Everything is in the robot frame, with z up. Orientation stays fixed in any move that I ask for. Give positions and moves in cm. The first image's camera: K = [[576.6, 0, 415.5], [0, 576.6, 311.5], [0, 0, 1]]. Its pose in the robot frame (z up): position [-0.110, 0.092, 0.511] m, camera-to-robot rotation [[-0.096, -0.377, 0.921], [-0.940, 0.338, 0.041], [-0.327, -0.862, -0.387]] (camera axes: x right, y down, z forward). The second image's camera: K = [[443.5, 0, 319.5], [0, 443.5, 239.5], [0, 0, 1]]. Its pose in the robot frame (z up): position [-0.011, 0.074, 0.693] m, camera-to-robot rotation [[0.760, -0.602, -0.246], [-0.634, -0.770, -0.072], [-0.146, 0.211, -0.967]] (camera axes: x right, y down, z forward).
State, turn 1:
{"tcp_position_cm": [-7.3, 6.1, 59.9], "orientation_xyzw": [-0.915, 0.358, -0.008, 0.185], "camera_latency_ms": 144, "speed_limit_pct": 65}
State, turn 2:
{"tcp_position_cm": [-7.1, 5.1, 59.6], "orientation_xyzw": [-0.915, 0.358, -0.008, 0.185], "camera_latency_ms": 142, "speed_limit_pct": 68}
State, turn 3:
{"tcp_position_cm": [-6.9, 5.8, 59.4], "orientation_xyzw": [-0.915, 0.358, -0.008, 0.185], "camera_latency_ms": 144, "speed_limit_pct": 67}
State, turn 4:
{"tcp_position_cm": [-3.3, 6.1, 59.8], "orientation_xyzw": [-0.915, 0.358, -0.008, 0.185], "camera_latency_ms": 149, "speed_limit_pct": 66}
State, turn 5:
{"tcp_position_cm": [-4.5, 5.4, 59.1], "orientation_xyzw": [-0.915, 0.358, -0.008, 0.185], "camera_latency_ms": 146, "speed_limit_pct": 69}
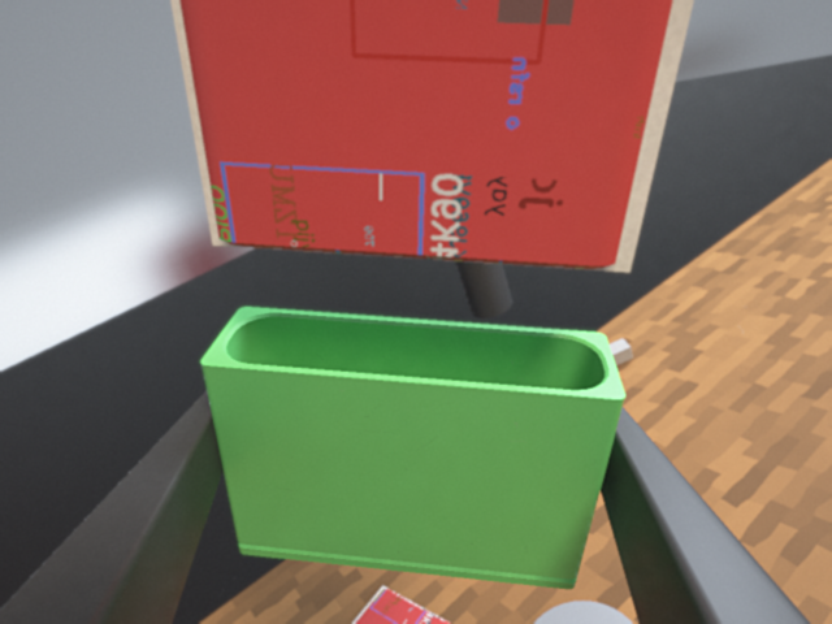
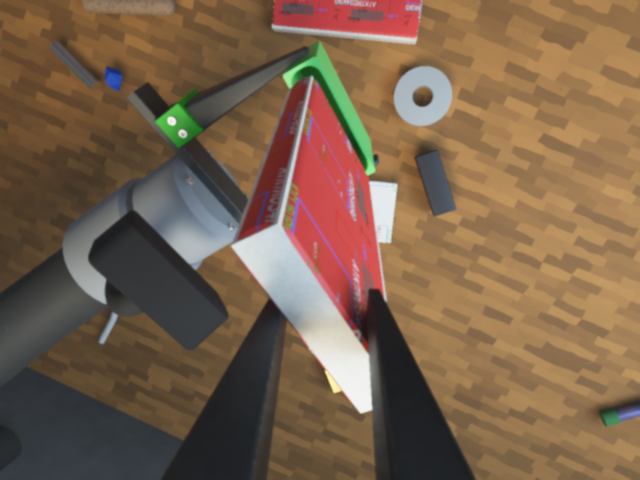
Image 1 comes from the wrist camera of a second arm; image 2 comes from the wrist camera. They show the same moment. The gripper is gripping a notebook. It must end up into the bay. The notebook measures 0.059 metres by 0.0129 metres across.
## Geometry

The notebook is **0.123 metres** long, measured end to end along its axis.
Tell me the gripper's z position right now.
59.1

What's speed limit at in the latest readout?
69%

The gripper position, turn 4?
[-3.3, 6.1, 59.8]
